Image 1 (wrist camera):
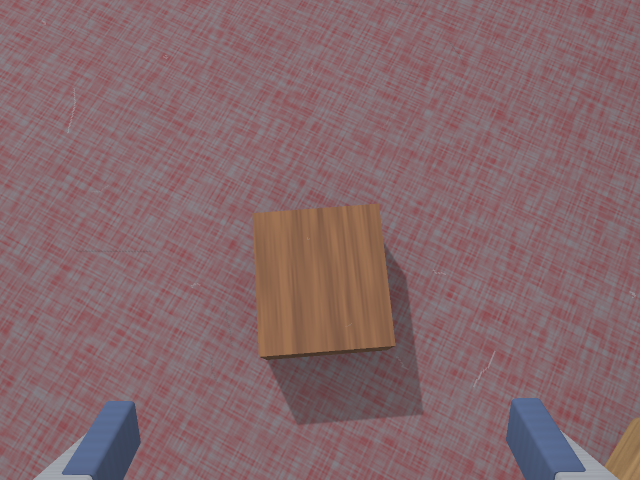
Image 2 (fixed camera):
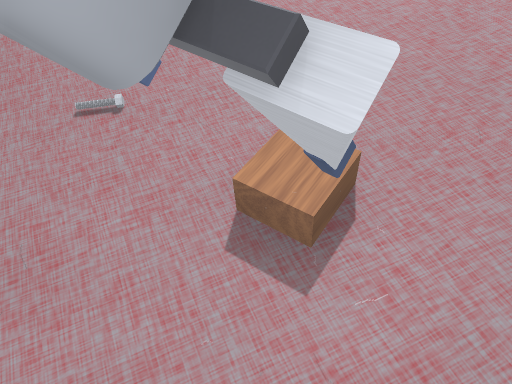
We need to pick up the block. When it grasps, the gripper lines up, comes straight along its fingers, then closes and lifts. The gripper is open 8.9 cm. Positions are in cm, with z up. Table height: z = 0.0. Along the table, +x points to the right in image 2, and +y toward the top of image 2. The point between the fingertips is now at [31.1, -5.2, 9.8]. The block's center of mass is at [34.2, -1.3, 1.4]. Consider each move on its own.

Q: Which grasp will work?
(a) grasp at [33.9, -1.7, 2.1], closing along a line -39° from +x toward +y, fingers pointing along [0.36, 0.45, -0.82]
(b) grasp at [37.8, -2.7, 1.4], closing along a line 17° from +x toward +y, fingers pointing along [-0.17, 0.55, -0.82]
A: (a)

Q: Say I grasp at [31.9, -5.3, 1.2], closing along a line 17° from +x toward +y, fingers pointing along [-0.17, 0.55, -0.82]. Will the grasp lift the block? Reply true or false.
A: false

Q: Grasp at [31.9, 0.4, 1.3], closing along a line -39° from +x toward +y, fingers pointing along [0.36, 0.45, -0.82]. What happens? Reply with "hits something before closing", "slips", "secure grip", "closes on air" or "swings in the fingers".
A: hits something before closing

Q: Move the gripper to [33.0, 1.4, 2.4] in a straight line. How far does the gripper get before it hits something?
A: About 9.1 cm

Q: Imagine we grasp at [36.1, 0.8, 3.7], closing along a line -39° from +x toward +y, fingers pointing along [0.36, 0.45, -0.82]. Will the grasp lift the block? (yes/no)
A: no

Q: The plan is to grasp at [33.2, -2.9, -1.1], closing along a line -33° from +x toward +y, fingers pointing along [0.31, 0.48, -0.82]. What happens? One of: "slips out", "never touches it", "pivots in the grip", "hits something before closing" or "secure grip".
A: hits something before closing

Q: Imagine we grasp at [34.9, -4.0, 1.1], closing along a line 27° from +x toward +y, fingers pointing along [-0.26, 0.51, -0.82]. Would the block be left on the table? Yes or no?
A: Yes

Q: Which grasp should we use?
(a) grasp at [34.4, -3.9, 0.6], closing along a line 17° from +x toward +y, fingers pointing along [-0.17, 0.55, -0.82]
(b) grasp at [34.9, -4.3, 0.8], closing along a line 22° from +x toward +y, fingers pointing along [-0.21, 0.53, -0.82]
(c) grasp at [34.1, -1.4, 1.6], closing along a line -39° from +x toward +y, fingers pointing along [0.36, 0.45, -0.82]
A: (c)

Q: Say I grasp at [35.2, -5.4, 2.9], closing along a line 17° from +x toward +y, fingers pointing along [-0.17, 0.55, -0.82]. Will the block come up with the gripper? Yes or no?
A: No
